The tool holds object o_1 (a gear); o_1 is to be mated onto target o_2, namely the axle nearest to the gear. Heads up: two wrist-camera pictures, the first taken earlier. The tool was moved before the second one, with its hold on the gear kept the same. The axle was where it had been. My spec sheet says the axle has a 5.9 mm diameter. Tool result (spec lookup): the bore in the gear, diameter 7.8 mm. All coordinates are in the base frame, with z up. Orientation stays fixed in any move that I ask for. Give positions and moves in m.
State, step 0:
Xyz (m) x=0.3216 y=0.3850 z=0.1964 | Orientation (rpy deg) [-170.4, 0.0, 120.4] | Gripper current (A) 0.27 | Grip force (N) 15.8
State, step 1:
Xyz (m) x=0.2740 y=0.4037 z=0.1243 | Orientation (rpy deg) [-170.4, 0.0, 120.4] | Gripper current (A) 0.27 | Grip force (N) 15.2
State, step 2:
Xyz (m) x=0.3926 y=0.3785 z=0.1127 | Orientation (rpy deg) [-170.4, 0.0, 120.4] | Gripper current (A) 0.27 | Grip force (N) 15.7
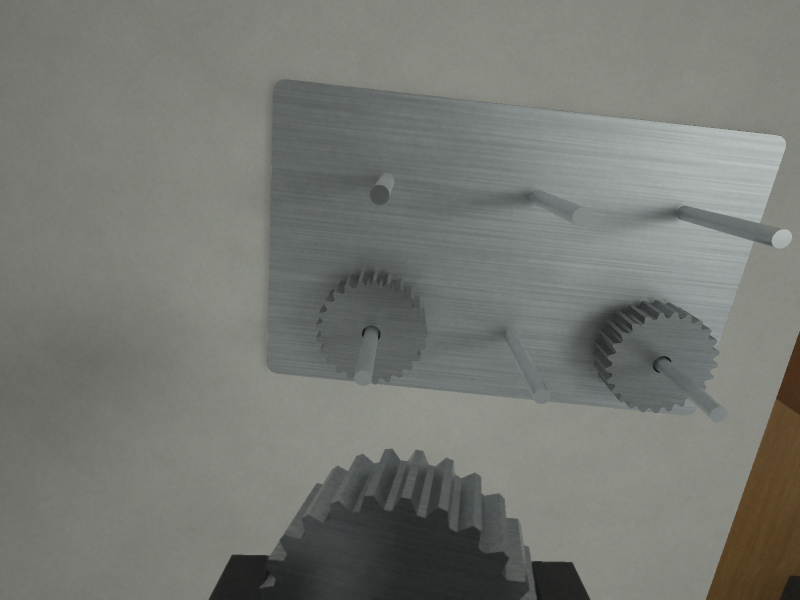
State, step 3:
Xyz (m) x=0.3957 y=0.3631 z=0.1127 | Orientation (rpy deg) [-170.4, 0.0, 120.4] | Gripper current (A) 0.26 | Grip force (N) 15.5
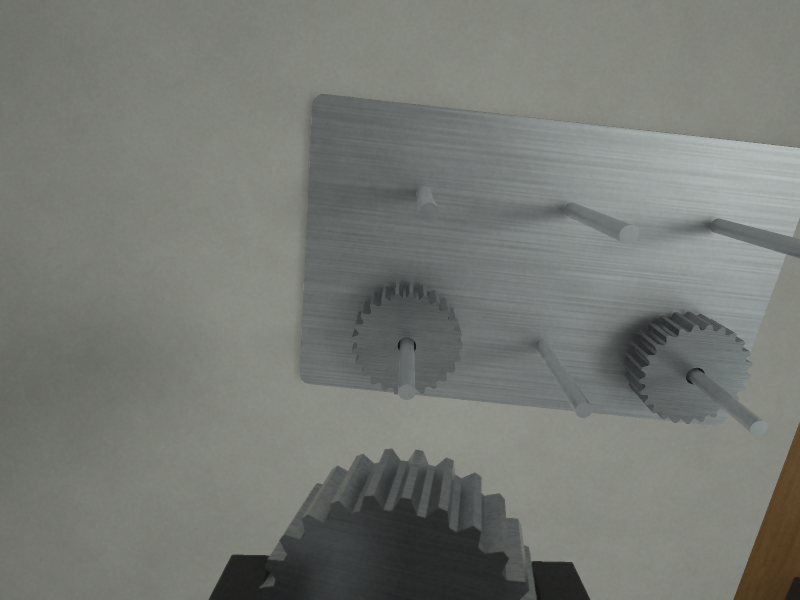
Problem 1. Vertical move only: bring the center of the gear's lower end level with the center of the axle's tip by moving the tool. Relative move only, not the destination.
x=0.0000 y=0.0000 z=-0.0739

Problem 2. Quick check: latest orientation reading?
[-170.4, 0.0, 120.4]

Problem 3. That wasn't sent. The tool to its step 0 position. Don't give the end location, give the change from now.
x=-0.0741 y=0.0219 z=0.0837
